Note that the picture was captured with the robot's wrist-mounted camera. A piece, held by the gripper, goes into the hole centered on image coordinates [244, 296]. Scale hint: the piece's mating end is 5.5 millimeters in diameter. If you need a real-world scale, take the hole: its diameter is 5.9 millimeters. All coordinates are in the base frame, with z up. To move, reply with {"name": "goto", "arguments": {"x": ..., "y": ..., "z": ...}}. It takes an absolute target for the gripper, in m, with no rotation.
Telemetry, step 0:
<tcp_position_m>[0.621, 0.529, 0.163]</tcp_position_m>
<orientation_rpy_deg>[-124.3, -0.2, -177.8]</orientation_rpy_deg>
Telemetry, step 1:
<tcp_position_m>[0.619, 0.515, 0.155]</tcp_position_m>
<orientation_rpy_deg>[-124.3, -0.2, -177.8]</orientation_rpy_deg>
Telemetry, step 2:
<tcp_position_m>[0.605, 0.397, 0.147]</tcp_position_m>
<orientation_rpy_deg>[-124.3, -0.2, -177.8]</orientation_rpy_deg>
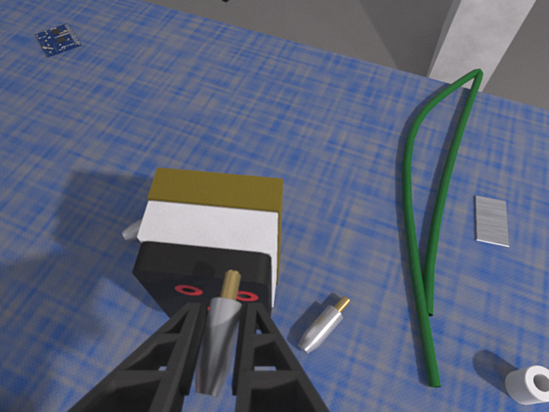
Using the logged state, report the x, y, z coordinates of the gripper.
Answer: [0.605, 0.397, 0.147]
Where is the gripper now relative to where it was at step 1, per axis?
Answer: [-0.014, -0.118, -0.008]
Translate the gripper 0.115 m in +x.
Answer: {"name": "goto", "arguments": {"x": 0.720, "y": 0.397, "z": 0.147}}
